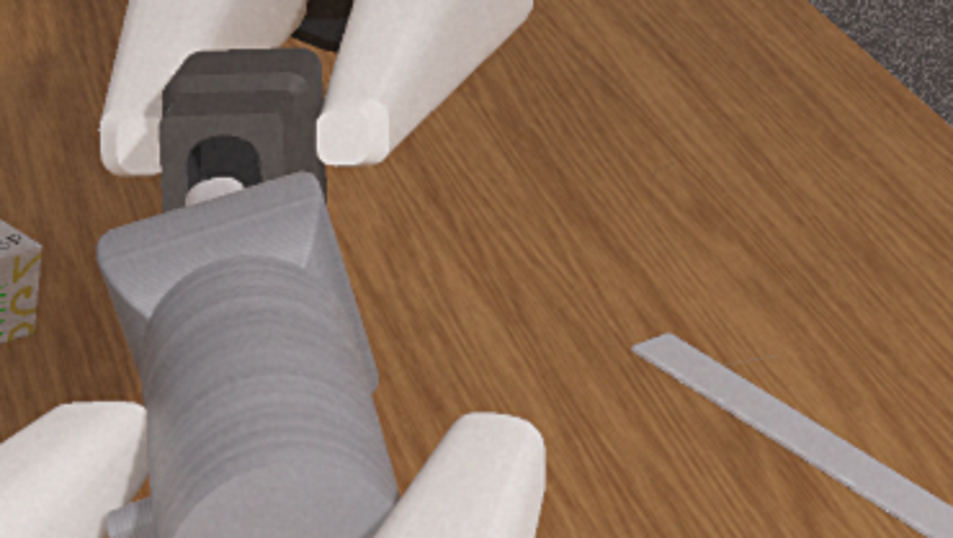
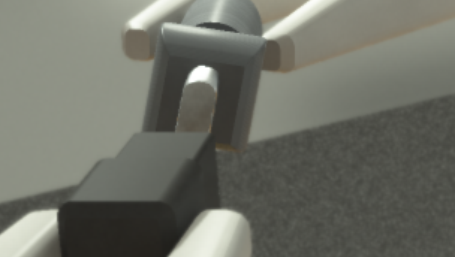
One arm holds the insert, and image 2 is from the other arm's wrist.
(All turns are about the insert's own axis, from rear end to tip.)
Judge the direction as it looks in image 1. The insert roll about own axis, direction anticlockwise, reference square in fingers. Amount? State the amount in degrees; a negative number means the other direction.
11
